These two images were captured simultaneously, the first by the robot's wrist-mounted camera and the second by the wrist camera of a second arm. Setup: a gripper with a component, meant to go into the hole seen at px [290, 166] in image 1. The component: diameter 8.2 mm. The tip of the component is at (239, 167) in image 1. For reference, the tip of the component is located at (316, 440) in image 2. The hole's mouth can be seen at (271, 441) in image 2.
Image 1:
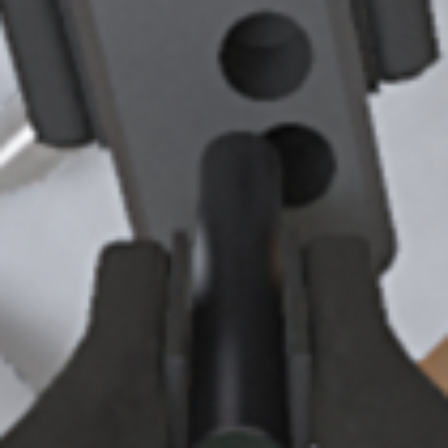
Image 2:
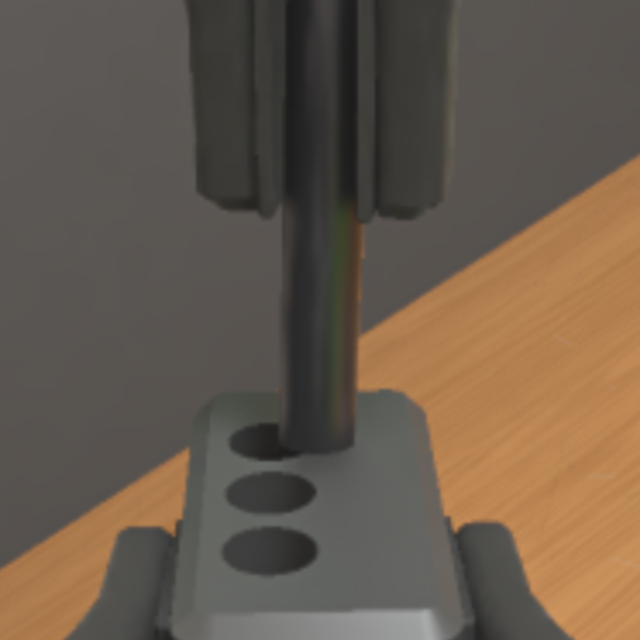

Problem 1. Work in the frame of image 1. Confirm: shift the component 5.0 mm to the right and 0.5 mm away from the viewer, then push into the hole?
Not yet. Swing the component's rear end 7° toward the viewer, pivoting on its tip. Then make that move, and guide it straight in.

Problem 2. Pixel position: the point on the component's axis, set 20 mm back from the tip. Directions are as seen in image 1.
(239, 263)

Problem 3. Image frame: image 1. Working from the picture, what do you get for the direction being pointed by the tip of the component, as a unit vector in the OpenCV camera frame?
[0.03, -0.52, 0.86]

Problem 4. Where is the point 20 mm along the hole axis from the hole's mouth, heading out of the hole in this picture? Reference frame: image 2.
(266, 263)

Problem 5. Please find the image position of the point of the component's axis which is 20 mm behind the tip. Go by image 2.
(322, 254)

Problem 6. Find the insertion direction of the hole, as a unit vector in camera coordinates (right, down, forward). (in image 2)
[0.01, 0.86, 0.51]

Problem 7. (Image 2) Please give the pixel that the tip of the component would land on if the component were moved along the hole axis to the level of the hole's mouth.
(316, 446)

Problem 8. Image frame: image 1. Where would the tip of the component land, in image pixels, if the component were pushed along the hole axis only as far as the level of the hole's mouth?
(239, 164)

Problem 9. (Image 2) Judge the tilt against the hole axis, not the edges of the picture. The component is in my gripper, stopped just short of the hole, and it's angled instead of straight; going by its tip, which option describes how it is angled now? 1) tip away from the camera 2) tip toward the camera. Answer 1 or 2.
2

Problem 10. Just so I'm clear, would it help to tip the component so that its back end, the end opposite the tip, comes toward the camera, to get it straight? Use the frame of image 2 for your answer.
Yes
